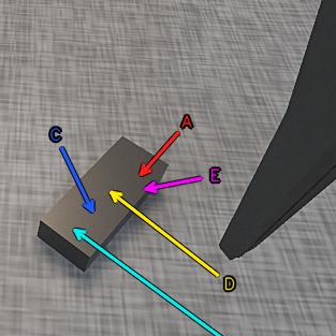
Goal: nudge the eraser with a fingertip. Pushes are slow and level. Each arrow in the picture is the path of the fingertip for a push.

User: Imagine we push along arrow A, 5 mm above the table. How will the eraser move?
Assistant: It slides along with almost no turn.
